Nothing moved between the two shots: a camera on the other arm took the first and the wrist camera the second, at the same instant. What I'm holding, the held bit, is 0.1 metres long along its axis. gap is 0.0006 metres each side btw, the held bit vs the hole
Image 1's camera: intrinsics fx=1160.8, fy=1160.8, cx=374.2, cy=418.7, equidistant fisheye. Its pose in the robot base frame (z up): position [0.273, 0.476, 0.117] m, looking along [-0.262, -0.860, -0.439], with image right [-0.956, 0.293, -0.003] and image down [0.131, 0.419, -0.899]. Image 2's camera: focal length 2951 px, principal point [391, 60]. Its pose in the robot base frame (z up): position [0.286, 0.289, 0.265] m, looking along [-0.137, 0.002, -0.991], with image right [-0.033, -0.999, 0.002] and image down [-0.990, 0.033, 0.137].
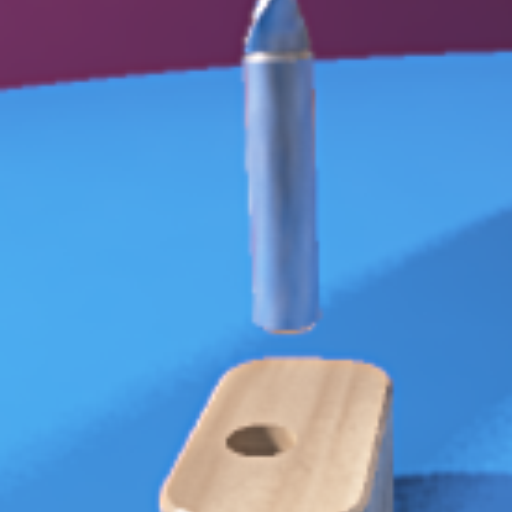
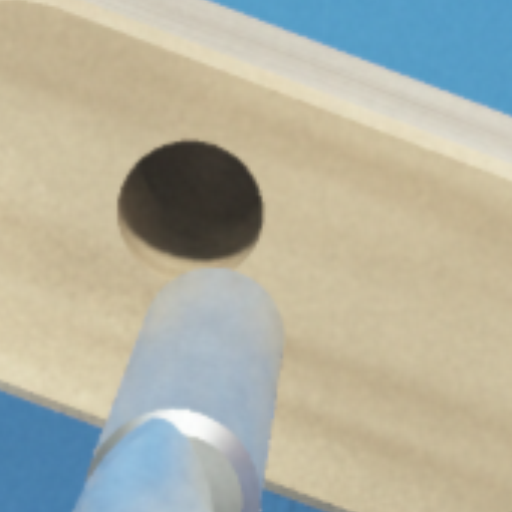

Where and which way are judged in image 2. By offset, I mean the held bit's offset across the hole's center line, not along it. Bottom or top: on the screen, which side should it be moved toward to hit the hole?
top

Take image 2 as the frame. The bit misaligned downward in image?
Yes
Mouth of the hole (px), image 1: [261, 440]
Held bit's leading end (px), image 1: [287, 324]
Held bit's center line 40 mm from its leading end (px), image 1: [279, 81]
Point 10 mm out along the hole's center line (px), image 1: [258, 385]
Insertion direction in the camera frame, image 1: [0.00, 0.90, 0.44]
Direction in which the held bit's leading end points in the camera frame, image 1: [0.01, 0.90, 0.44]
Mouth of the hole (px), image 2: [190, 212]
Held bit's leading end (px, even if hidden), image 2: [214, 334]
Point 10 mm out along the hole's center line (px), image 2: [181, 236]
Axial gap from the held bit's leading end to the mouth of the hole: 18.9 mm
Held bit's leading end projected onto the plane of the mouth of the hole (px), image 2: [227, 281]
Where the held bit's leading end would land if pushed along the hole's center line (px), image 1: [291, 428]

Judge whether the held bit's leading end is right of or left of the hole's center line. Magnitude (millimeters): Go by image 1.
Right, 5.1 mm

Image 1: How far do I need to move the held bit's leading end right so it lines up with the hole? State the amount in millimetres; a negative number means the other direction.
-5.1
